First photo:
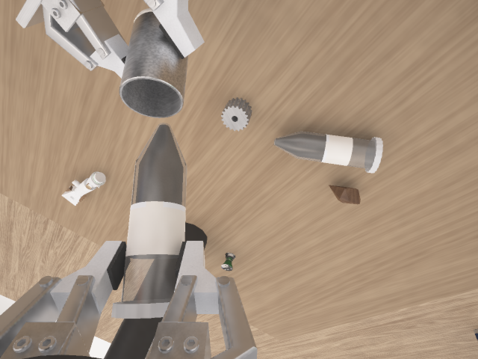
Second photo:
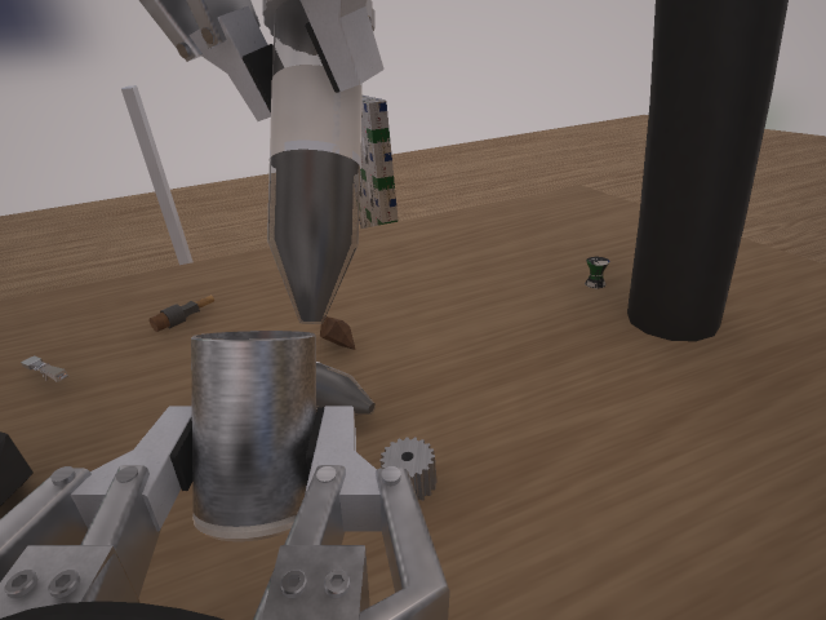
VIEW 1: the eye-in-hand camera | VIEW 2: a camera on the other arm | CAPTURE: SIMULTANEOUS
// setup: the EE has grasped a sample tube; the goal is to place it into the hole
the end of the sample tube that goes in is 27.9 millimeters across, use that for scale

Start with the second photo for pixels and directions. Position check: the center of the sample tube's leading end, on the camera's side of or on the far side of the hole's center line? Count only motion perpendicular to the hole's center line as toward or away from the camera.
far side
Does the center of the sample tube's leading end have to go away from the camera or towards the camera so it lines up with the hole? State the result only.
towards
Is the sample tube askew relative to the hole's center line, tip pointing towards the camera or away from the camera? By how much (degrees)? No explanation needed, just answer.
3.8° towards
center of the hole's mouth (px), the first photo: (152, 99)
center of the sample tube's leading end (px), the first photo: (164, 125)
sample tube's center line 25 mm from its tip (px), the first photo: (161, 165)
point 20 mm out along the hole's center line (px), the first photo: (147, 132)
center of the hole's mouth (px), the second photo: (255, 334)
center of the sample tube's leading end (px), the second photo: (311, 323)
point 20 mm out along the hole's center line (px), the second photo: (255, 261)
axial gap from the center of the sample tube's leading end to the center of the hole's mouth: 2 mm
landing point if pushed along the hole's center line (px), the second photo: (311, 330)
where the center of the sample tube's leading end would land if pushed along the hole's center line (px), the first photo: (164, 123)
